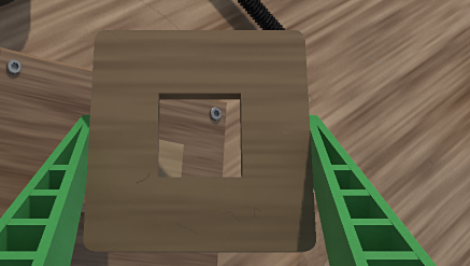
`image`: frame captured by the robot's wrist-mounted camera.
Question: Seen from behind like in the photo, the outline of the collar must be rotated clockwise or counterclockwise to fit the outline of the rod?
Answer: clockwise
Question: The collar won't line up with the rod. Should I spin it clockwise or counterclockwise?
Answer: Spin it 5° clockwise.
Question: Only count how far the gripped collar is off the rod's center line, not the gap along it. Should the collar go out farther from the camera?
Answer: No
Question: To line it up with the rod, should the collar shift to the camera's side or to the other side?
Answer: the camera's side
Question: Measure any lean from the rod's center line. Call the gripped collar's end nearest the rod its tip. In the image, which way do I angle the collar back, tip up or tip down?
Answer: Tip up
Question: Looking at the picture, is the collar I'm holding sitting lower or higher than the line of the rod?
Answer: higher
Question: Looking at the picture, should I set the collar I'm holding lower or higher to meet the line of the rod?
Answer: lower
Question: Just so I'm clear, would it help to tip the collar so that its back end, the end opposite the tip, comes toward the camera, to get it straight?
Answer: No
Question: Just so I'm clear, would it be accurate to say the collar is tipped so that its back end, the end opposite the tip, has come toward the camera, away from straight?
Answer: Yes
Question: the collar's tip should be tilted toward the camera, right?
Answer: yes
